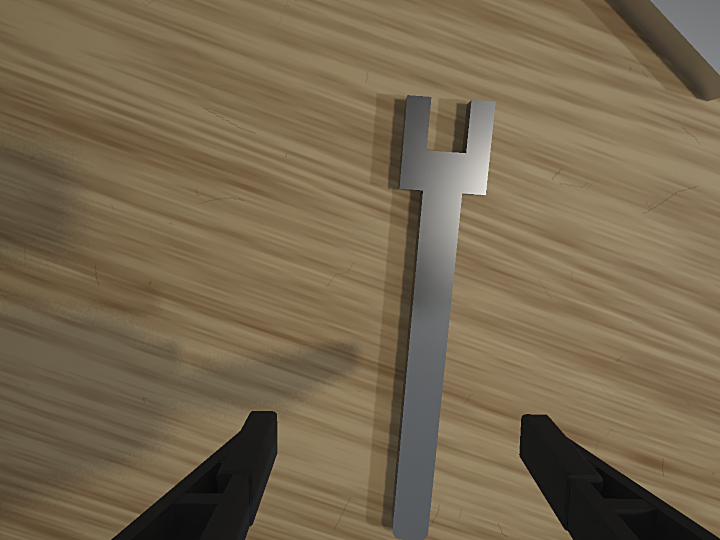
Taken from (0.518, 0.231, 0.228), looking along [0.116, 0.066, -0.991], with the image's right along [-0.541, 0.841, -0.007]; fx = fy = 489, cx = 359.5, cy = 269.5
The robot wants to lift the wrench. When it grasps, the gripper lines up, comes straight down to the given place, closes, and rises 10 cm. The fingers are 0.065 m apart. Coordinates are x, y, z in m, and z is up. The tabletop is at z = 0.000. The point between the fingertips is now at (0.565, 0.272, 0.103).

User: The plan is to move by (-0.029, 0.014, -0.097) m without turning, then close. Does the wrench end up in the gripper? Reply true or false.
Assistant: true
